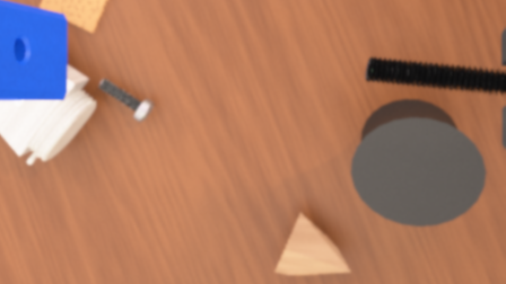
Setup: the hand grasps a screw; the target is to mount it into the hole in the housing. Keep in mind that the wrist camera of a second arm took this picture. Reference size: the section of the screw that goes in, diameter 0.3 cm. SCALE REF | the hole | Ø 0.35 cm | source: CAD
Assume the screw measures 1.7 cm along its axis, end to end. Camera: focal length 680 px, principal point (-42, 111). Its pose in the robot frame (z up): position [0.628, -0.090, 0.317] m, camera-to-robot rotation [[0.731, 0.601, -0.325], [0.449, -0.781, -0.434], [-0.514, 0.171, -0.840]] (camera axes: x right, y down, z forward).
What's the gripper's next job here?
Tilt the screw's tail end 9 degrees toward the top of the picture and 4 degrees to the far side, pivoting on its tip. Shift the screw 5 mm toward the top of the picture and 3 mm to the near side. Then slide it straight in.

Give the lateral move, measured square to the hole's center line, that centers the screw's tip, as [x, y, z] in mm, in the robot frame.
[-3.3, 3.7, 2.9]

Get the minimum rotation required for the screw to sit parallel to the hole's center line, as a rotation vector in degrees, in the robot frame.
[-4, 3, 8]

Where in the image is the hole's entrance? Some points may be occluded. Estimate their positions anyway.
(22, 49)

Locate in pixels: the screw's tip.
(368, 69)

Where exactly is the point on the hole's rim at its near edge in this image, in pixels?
(16, 49)

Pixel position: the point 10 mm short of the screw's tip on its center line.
(477, 79)

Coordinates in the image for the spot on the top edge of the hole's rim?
(21, 38)

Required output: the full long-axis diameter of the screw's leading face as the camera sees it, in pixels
26 px

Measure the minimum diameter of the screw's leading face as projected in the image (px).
5 px

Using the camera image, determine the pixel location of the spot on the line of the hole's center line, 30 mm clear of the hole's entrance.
(229, 36)

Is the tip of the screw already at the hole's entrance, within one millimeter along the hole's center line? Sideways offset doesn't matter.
No

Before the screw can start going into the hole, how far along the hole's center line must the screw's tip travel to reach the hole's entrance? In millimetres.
44 mm

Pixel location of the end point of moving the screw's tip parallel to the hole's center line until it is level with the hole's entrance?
(35, 79)
